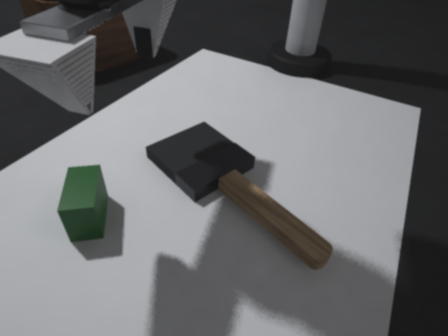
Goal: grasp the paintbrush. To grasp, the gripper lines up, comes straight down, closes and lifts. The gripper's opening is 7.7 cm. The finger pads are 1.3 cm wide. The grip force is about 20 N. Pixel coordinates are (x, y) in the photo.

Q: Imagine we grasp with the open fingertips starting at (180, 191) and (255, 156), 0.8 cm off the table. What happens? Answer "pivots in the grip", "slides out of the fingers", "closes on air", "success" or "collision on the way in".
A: success
